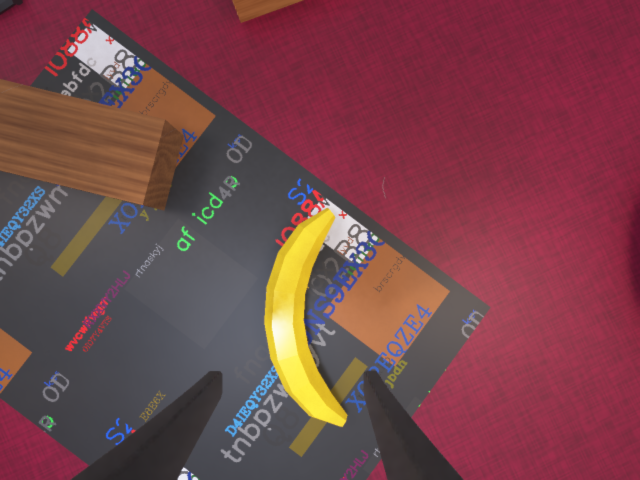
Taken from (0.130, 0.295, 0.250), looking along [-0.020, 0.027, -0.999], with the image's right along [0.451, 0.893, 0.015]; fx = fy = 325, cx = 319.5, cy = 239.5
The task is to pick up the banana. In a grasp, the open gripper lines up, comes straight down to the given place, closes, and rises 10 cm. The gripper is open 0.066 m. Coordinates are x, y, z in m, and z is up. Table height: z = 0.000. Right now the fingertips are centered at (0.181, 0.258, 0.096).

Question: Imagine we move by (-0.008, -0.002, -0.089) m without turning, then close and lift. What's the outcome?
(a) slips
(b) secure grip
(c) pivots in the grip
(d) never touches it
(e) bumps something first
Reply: b

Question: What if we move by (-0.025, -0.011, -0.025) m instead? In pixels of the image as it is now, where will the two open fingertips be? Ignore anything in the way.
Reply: (197, 332) and (318, 332)

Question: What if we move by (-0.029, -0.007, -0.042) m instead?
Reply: (210, 316) and (320, 316)

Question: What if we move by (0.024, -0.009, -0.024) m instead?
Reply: (240, 412) and (362, 412)

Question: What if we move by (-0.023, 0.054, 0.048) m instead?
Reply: (298, 305) and (499, 305)
